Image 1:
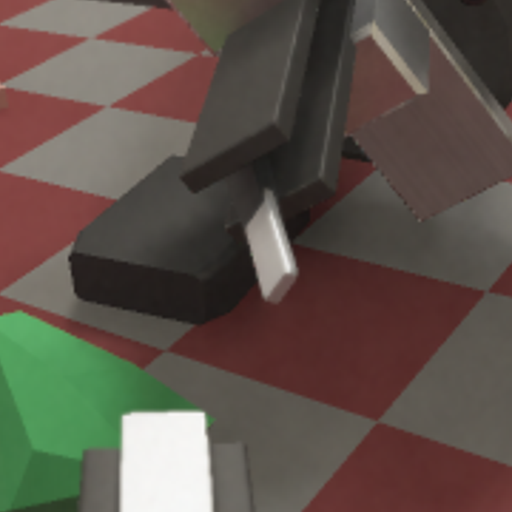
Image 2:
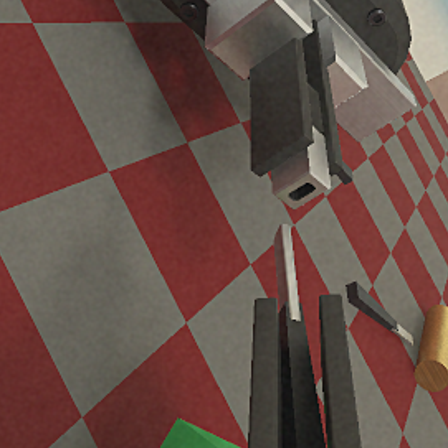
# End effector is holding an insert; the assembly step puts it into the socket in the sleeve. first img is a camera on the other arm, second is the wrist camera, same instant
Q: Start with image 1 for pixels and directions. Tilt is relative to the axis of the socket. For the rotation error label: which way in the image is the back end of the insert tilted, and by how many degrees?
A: Left, 2.9°

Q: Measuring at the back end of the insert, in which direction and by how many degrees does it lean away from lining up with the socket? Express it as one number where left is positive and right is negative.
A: +2.9°
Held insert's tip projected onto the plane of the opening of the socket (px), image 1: x=306, y=412
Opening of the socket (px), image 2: x=301, y=192
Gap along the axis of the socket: 19.1 mm
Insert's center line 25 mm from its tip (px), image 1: x=247, y=172
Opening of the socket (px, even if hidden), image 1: x=165, y=455
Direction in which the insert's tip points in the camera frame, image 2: [-0.11, -0.66, 0.75]

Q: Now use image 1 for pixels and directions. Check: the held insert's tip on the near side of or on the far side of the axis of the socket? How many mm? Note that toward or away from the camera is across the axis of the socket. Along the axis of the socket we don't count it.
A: Near side, 2.8 mm

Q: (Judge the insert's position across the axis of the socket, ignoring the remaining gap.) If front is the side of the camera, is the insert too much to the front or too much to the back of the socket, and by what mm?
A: Too much to the front, 2.8 mm.

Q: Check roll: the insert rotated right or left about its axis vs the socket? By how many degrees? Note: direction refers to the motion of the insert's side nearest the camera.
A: Right, 32.8°
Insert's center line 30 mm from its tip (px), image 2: x=300, y=422
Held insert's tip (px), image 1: x=281, y=288
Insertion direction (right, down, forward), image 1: [0.04, 0.40, -0.91]
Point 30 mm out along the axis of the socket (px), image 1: x=160, y=267

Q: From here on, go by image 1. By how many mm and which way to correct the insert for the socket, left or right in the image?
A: 12.1 mm left

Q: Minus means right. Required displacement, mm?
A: 12.1 mm
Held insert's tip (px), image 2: x=281, y=231
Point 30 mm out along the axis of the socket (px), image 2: x=314, y=332

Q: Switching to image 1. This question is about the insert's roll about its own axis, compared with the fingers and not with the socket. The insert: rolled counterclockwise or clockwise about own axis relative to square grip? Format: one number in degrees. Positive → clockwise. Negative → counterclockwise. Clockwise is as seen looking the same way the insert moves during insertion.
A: 19.7
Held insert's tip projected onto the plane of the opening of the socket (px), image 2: x=277, y=148

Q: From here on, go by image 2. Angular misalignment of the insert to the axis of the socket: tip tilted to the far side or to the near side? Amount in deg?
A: Near side, 2.2°

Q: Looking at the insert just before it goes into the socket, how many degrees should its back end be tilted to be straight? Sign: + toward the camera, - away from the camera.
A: +2.2°
